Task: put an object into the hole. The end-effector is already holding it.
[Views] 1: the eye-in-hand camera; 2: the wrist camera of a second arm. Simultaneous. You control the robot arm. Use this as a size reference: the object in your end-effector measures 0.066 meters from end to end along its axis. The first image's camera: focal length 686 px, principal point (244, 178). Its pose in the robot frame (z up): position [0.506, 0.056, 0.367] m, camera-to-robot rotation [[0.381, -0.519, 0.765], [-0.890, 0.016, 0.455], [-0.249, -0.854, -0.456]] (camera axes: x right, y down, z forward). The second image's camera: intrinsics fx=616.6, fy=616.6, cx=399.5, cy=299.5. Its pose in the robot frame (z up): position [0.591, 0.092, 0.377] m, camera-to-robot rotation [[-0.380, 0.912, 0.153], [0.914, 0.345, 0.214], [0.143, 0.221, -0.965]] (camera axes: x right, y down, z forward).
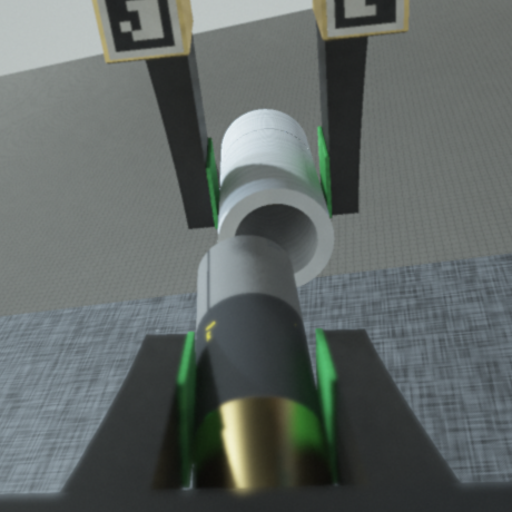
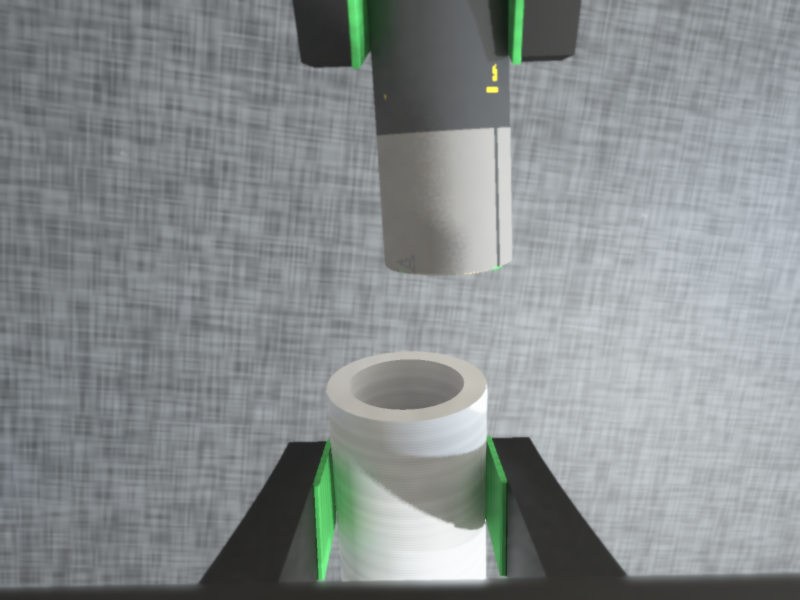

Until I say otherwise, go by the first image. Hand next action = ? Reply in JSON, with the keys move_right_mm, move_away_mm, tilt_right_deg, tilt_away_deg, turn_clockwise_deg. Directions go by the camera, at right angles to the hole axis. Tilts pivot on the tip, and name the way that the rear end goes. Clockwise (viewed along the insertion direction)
{"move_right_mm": 6.8, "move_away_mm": 4.7, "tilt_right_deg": -1, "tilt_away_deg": -3, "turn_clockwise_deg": 0}
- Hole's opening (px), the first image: (276, 241)
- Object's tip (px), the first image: (245, 275)
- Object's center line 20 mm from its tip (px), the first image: (251, 343)
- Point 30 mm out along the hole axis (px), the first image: (285, 320)
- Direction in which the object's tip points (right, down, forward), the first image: [-0.05, -0.44, 0.89]
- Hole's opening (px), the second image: (406, 382)
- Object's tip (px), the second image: (448, 263)
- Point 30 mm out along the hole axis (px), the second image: (399, 197)
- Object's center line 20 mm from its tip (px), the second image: (442, 119)
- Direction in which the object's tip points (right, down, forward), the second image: [0.06, 0.97, 0.25]
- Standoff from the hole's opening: 21 mm
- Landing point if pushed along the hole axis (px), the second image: (449, 394)
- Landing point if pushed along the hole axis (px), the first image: (243, 225)
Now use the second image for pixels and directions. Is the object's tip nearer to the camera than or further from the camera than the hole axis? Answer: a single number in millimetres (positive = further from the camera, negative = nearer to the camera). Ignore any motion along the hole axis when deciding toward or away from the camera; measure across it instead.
-5
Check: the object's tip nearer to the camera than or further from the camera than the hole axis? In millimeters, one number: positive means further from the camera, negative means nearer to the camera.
-5
